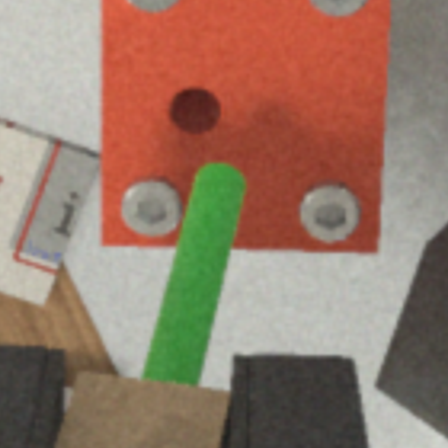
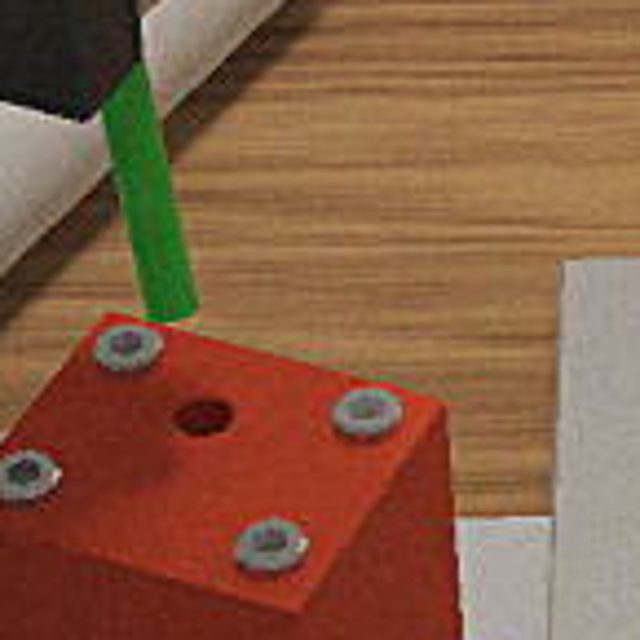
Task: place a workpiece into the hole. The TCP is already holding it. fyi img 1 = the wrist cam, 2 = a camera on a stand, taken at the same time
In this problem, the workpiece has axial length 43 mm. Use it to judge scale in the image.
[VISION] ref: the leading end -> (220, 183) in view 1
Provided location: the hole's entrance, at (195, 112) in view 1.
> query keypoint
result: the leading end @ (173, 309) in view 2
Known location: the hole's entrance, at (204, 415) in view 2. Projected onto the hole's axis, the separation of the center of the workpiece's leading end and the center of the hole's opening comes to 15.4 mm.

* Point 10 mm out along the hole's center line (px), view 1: (192, 155)
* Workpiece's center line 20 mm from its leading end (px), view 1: (183, 330)
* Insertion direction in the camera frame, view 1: [0.03, -0.27, 0.96]
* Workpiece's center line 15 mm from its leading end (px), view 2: (140, 165)
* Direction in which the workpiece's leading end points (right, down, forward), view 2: [0.13, 0.93, 0.33]
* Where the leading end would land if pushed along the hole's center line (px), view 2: (187, 435)
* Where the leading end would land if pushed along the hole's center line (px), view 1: (223, 113)
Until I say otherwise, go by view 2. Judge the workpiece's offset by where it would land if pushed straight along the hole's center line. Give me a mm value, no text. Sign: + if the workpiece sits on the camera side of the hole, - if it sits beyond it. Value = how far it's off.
2.4
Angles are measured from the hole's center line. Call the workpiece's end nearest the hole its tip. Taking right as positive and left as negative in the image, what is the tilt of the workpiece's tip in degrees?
5°
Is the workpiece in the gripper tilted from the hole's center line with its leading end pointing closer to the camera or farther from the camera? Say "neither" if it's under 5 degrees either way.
Closer
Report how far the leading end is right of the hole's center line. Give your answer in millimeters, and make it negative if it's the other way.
-1.7
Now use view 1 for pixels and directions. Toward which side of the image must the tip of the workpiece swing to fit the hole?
Left
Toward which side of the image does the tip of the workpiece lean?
Right
